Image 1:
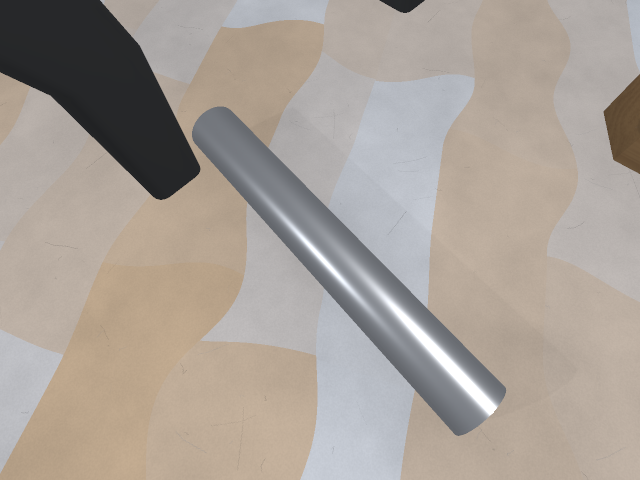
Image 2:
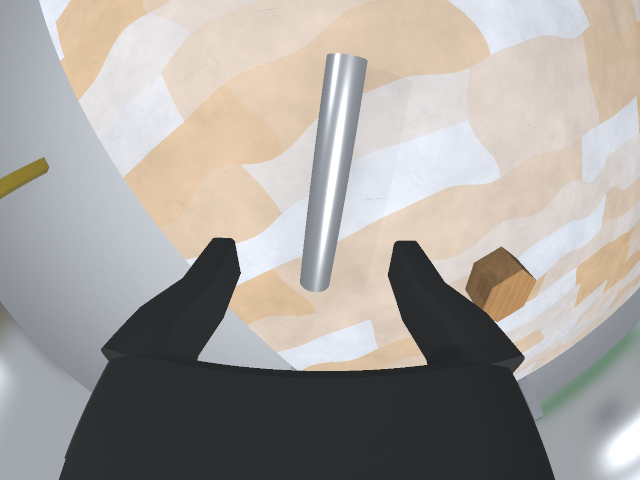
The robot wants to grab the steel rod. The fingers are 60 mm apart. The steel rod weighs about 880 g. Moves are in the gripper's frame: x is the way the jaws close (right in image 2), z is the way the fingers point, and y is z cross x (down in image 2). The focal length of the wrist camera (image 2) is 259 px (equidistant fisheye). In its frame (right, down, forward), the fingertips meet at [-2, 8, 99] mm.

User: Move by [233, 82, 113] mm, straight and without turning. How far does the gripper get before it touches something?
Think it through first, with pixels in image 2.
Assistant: Path of the gripper's tip: [314, 259] to [518, 260]
Height above the table: 119 mm to 6 mm
After 191 mm, a finger hits the hexagonal block at [522, 269].
Answer: About 191 mm
